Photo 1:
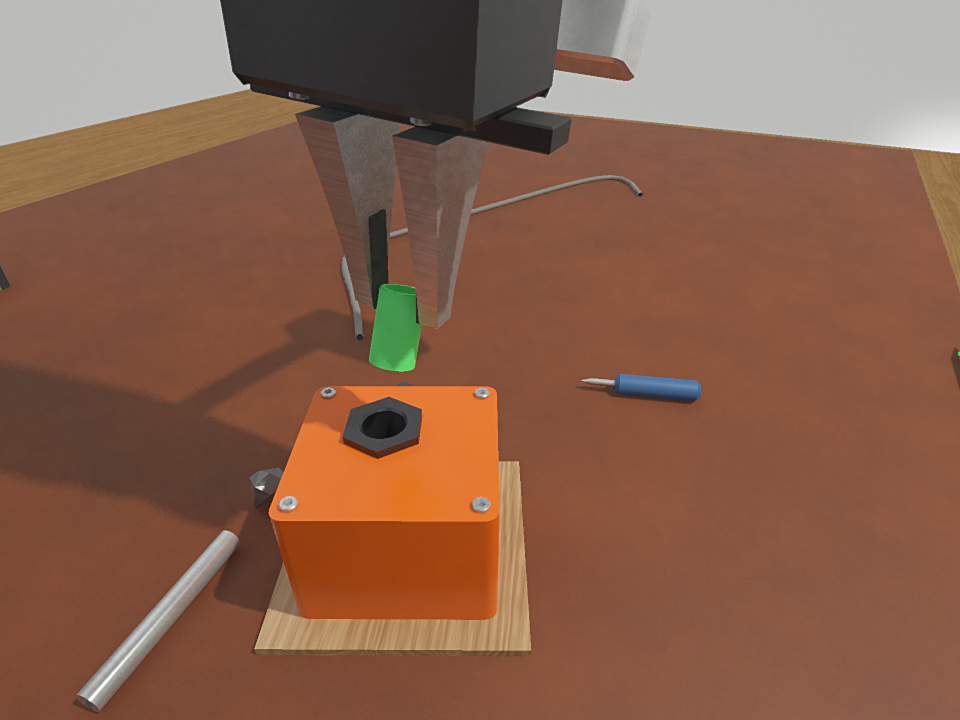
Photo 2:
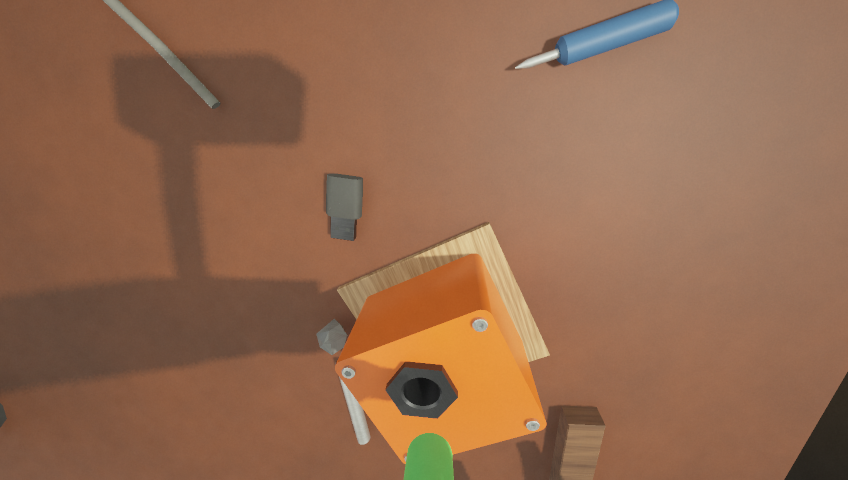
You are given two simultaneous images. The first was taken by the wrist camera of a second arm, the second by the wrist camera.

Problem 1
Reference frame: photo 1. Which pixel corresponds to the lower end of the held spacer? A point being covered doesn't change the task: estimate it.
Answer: [391, 363]

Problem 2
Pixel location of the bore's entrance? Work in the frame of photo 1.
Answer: [383, 422]

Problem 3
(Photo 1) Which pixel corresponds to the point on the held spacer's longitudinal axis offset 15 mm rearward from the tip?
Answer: [399, 317]

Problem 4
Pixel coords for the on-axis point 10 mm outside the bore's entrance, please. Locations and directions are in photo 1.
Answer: [380, 399]

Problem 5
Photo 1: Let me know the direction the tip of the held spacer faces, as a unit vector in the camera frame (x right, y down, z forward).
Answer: [-0.20, 0.94, 0.28]

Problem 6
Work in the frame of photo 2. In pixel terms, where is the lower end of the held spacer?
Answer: [429, 455]

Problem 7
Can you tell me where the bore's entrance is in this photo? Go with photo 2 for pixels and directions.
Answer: [421, 393]

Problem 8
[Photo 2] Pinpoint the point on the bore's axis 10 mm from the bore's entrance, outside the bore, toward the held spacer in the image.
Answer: [418, 416]

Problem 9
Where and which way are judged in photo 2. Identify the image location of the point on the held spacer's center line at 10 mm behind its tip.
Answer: [428, 479]

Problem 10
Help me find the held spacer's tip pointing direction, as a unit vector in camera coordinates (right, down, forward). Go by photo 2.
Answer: [0.03, 0.00, 1.00]

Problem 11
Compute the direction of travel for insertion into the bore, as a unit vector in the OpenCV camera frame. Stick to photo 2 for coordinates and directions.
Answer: [0.07, -0.36, 0.93]

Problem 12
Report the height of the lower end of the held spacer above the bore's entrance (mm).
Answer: 25.3

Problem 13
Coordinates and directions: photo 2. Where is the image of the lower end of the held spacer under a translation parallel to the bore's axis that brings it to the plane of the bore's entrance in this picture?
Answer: [434, 391]

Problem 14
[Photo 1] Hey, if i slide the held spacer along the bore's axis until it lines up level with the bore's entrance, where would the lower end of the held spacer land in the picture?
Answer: [398, 424]

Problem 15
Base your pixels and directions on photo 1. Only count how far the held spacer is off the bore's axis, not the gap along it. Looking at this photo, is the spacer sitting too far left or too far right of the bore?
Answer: It's sitting too far right.

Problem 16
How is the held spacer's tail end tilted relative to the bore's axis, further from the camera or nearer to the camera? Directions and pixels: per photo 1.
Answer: Further

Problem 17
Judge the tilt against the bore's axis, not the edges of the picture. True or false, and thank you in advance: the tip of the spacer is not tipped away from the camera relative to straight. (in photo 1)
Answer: True

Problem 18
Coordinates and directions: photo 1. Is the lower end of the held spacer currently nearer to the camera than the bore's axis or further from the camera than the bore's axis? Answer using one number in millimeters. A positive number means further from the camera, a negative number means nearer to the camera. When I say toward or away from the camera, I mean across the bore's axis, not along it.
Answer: -1.9

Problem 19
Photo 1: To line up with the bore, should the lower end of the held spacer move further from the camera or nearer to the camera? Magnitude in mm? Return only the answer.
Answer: 1.9 mm further

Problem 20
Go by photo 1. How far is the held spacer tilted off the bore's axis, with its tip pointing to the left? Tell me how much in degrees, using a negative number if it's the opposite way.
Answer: 15

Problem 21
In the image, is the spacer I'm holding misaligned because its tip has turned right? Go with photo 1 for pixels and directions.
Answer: No

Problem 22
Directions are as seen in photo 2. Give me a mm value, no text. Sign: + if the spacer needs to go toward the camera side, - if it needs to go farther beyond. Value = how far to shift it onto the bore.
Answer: -2.0

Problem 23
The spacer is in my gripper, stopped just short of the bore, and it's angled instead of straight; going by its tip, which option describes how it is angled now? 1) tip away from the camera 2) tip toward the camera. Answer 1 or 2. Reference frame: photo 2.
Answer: 1
